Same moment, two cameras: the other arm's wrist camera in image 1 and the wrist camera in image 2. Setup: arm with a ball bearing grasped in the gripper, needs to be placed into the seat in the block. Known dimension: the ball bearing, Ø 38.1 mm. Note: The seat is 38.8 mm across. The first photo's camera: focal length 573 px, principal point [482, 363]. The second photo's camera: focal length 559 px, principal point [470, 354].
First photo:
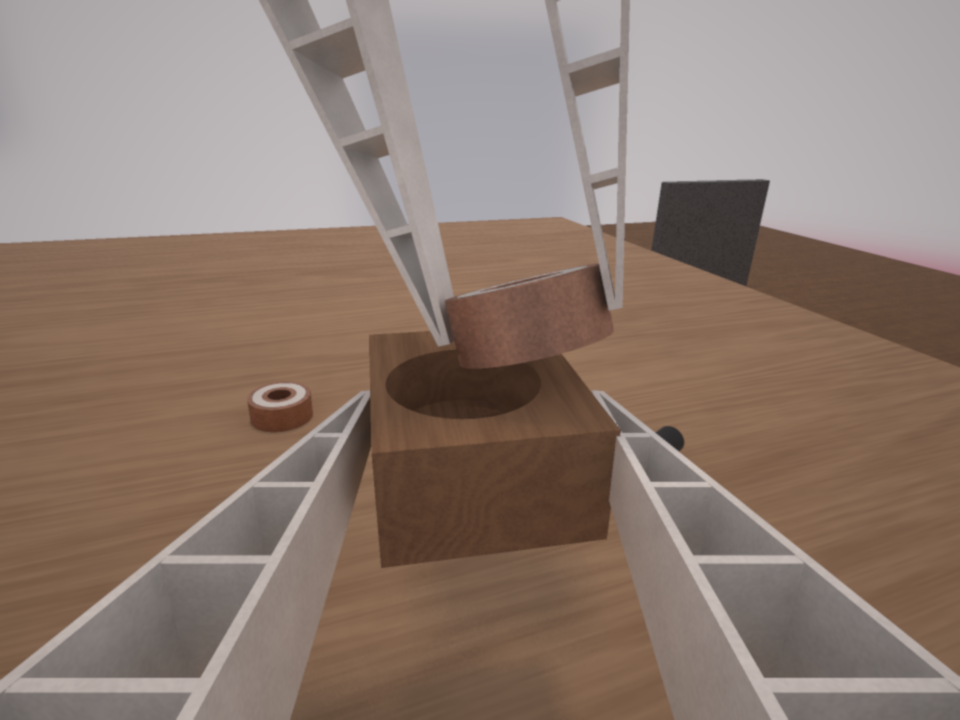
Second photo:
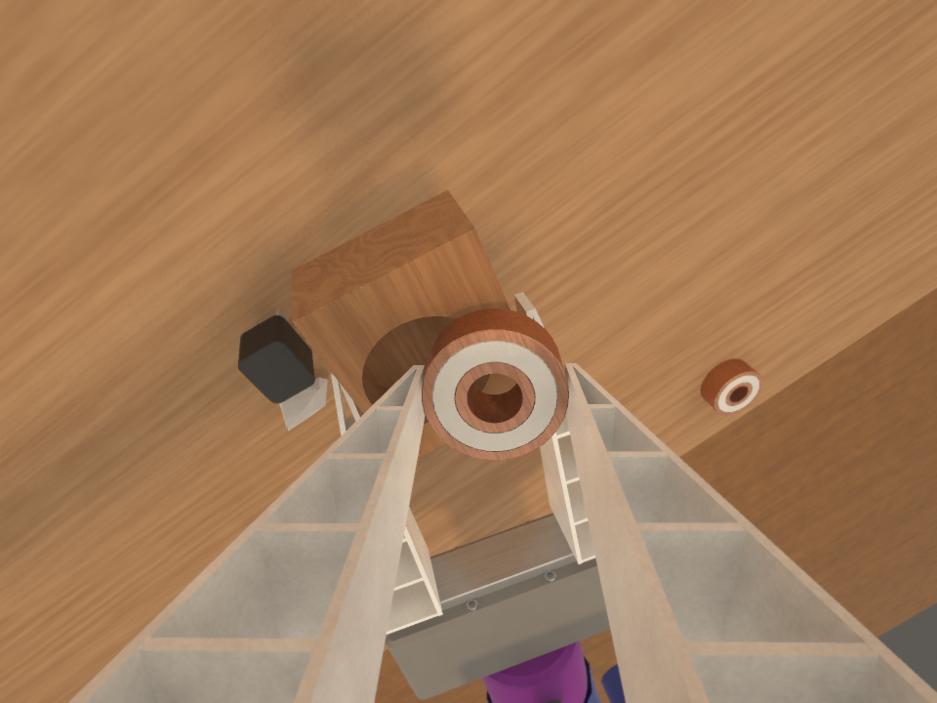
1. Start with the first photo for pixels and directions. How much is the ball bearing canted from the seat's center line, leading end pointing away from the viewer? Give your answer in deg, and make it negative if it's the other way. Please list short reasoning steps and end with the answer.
If it were straight, the ball bearing would be seen about 67° from end-on
It's seen about 81° from end-on
Its back end leans 81 - 67 = 14° away from the viewer, so its leading end points toward the viewer
Answer: -14
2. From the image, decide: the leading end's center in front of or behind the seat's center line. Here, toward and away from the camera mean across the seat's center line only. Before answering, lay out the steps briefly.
The first photo: leading end at [535, 346], seat at [463, 380]
The second photo: leading end at [494, 372], seat at [428, 373]
Let g be the gap along the axis, d the offset away from the first photo's camera, and s the offset to the right in the first photo
s ≈ 17.6 mm
In the first photo it looks 8.1 mm out along the axis: 0.9 g + 0.44 d - 0.03 s = 8.1
In the second photo it looks 5.9 mm out along the axis: 0.62 g - 0.78 d + 0.04 s = 5.9
Solving: g = 9.2 mm, d = 0.7 mm
Answer: behind
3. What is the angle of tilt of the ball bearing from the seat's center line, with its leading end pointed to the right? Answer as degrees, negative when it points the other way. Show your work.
Leading end at [535, 346]
10 mm back along its center line: [526, 306]
If it were straight, that would be at [537, 307]
The difference has a component of 10.5 px to the left
At about 4.19 px/mm, that's 10.5 / 4.19 = 2.5 mm
Its back end leans asin(2.5 / 10) = 14° that way, so its leading end points to the right
Answer: 14
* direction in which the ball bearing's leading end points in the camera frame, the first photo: [0.23, 0.96, 0.16]
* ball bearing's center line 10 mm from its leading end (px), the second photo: [494, 388]
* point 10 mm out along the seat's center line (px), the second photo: [436, 394]
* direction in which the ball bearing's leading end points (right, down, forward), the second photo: [0.03, -0.40, 0.92]
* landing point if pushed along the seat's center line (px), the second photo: [485, 353]
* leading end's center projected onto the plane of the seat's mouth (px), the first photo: [533, 380]
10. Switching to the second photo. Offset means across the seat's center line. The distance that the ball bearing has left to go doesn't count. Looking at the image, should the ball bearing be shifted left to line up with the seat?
Yes
